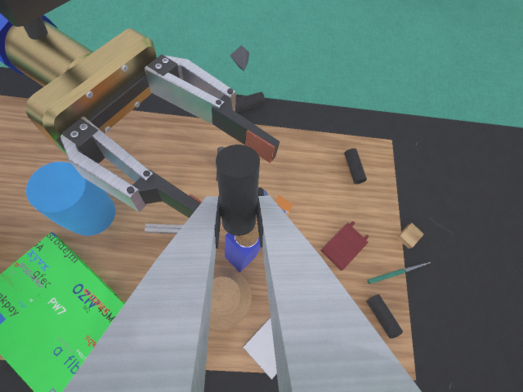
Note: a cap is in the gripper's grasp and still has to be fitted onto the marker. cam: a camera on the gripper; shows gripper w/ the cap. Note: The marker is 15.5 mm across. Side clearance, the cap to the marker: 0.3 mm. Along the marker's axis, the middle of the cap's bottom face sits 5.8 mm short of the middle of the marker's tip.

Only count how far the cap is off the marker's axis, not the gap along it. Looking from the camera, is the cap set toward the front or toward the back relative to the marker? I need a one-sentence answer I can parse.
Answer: It is set toward the front.

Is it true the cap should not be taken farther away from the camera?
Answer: No

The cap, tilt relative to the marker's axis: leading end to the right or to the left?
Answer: right

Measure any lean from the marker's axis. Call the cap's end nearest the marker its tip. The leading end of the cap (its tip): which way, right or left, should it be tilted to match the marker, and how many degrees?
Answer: Left, 6.6°

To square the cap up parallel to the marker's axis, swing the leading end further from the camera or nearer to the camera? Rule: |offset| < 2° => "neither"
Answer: further

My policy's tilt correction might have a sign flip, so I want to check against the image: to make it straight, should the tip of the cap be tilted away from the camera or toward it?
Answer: The tip should be tilted away from the camera.

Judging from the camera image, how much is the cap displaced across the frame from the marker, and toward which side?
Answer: 7.6 mm toward the left

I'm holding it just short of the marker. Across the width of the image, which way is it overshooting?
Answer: To the left.

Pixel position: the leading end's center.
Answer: (238, 221)

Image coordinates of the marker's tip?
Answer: (259, 190)

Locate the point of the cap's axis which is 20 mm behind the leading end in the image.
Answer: (238, 200)

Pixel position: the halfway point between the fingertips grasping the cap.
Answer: (238, 203)

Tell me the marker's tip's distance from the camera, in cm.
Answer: 18.8 cm

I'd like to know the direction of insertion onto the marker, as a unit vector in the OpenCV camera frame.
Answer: [-0.11, 0.34, 0.94]

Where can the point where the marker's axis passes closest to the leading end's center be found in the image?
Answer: (260, 187)

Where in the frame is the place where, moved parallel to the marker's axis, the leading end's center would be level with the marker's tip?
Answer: (238, 224)

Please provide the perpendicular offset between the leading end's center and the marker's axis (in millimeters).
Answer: 24.6
